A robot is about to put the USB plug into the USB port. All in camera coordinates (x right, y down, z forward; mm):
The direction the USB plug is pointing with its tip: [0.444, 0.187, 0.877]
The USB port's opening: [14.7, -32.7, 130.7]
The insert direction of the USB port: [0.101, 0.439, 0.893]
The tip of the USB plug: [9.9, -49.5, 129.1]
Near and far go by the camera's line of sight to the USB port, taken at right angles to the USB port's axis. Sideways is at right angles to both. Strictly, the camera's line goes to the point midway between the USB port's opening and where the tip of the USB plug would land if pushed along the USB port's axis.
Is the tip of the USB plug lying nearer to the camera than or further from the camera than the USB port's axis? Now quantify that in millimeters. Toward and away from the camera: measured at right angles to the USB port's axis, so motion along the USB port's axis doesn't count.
further, 14 mm

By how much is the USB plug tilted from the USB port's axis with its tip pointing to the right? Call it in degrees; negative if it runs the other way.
+20

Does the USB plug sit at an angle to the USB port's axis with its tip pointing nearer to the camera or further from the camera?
further

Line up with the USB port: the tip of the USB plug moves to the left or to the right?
right
